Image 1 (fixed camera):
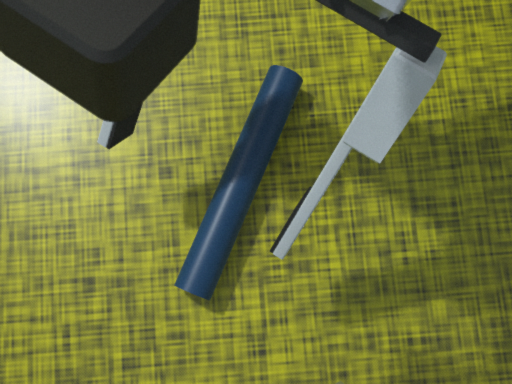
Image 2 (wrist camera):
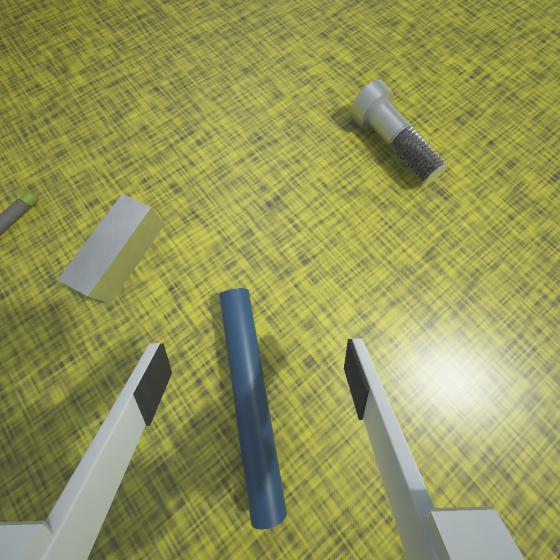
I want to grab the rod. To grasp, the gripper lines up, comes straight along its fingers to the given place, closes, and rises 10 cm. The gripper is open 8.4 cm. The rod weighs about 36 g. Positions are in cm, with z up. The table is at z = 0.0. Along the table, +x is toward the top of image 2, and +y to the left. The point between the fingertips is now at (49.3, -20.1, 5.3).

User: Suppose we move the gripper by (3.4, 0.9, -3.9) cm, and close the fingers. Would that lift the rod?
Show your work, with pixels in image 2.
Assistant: Open fingertips: (184, 303) and (313, 300)
Their height above the table: 1.4 cm
Way in: clear.
The fingers overlap it by 1.8 cm from their tips.
Width at the pads: 2.0 cm
Once gripped, the pads press on it about 10° from head-on.
Weight: about 36 g
Center of mass: (249, 393)
The pads can hold that.
Answer: Yes

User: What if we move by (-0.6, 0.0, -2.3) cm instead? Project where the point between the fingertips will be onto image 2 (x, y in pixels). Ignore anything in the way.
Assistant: (260, 366)

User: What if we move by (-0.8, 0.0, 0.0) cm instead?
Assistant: (256, 372)
